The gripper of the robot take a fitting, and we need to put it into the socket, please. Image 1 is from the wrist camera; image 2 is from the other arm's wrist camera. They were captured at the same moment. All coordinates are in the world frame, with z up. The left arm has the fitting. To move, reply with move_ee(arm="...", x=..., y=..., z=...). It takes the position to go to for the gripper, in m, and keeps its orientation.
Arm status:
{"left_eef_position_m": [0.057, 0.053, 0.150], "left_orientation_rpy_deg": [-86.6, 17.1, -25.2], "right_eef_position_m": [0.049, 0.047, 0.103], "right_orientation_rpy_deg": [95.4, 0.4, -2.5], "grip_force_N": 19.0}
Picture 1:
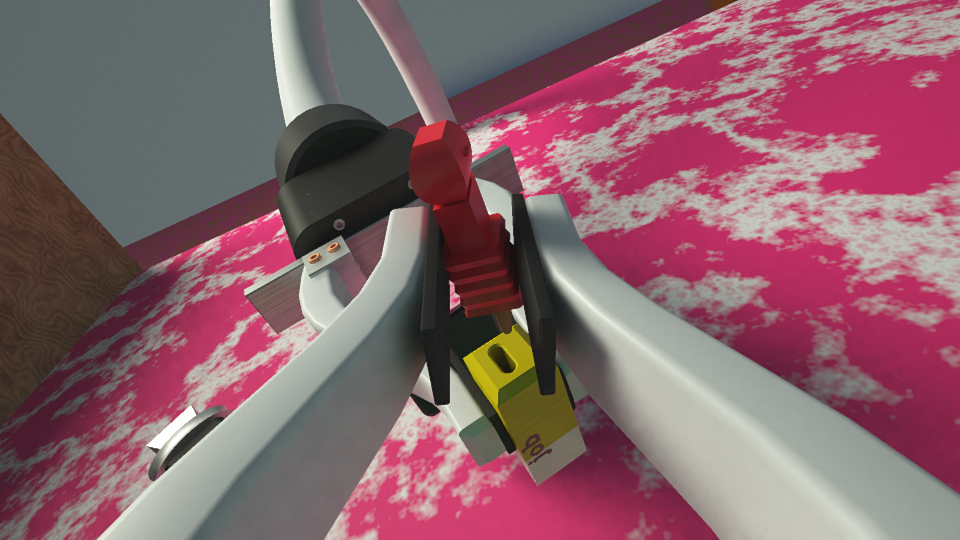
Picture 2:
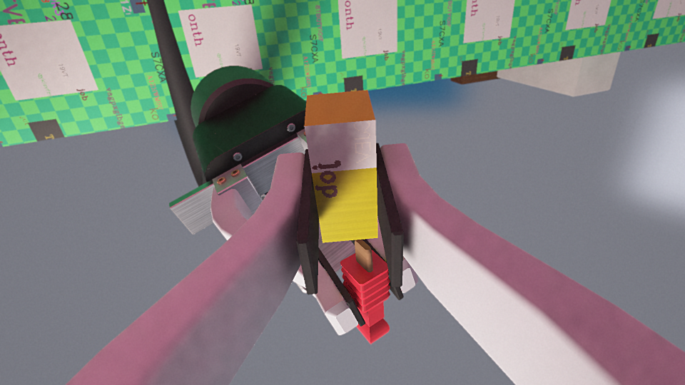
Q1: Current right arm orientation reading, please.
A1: [95.4, 0.4, -2.5]
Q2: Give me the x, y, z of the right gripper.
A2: [0.049, 0.047, 0.103]
